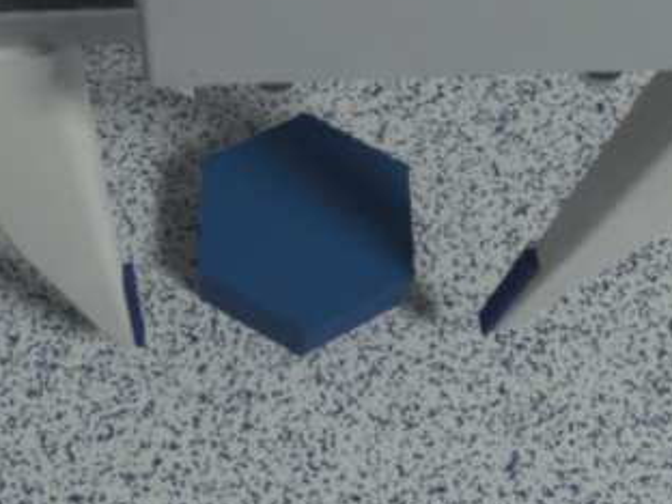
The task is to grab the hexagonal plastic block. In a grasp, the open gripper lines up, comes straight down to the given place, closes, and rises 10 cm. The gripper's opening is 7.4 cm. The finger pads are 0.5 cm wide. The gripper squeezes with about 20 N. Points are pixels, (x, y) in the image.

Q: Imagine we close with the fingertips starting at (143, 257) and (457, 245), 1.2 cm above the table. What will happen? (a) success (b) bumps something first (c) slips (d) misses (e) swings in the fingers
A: a
